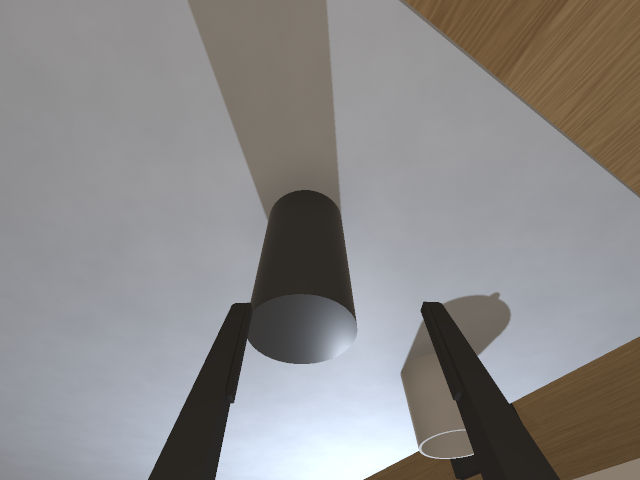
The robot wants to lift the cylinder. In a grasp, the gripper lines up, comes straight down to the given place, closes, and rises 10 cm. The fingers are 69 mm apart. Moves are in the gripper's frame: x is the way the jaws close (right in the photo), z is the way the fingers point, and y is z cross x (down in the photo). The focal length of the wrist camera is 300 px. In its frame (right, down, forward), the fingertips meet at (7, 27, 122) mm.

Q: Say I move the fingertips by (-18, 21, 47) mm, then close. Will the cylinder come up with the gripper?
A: No

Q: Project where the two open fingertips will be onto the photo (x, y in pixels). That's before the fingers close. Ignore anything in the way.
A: (239, 267) and (359, 267)

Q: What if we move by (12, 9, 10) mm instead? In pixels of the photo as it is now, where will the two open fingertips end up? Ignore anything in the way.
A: (284, 302) and (436, 301)

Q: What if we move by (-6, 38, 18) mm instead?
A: (254, 328) and (384, 327)

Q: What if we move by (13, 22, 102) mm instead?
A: (297, 217) and (392, 217)

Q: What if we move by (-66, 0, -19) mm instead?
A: (52, 350) and (252, 348)

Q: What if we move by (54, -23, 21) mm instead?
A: (384, 230) and (545, 230)

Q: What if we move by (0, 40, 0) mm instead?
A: (262, 362) and (403, 361)

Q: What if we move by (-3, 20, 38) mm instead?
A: (262, 277) and (387, 277)

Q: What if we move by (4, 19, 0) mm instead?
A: (265, 335) and (420, 334)
